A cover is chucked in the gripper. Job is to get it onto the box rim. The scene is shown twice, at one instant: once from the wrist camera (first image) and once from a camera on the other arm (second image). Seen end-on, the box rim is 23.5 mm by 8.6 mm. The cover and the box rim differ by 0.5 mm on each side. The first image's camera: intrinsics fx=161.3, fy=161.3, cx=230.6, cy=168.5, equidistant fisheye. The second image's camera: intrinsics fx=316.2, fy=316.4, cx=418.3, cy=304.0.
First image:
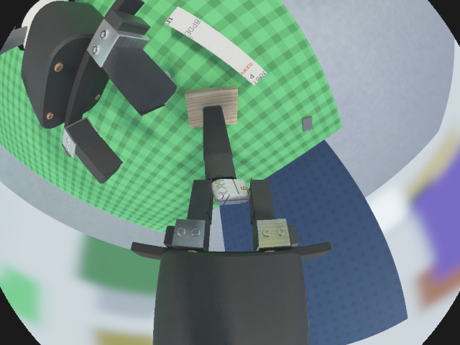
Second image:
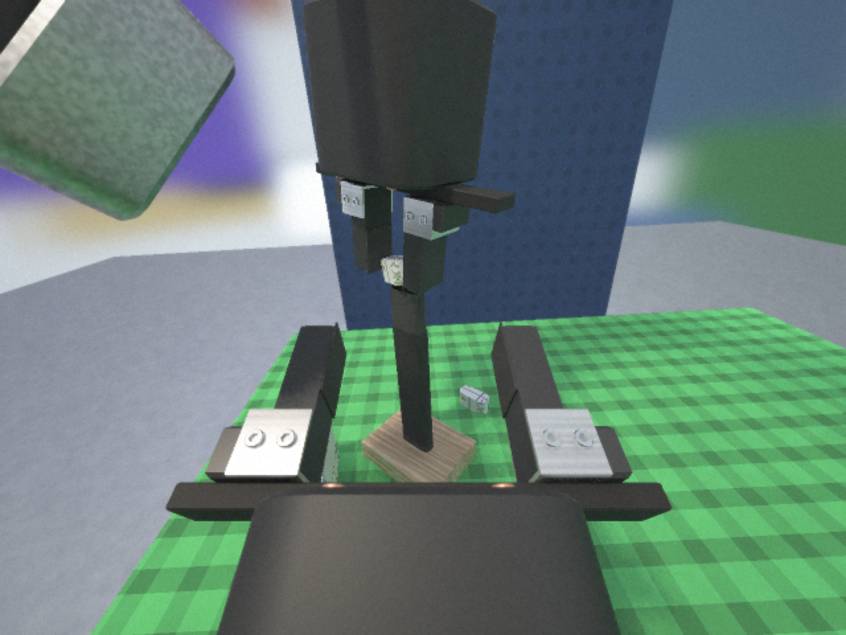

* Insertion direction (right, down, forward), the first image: [-0.14, -0.73, 0.67]
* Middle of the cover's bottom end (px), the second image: (400, 281)
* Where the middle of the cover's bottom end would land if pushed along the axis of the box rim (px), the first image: (227, 180)
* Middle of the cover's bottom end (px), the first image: (228, 184)

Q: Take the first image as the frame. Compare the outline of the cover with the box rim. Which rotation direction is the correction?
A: Counterclockwise

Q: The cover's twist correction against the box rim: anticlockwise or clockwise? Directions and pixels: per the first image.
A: The twist correction is anticlockwise.
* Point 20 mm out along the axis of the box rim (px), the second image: (403, 255)
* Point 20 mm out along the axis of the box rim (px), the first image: (224, 203)

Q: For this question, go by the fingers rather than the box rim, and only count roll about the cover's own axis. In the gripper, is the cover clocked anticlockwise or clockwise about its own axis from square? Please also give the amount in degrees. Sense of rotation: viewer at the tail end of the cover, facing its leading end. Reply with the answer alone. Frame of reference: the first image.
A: Clockwise, 23°
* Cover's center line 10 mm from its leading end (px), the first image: (232, 195)

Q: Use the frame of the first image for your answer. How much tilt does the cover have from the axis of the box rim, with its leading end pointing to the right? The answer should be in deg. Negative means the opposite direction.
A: -10
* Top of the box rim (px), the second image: (406, 289)
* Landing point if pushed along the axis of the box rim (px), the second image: (400, 287)
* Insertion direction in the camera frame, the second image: [0.05, 0.91, 0.42]
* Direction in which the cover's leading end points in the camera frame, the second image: [0.18, 0.94, 0.29]

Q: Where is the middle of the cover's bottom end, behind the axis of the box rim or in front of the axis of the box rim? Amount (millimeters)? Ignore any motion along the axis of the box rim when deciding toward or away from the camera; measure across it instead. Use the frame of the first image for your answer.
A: Behind, 1 mm
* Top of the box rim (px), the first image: (221, 180)
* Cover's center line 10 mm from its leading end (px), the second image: (396, 264)
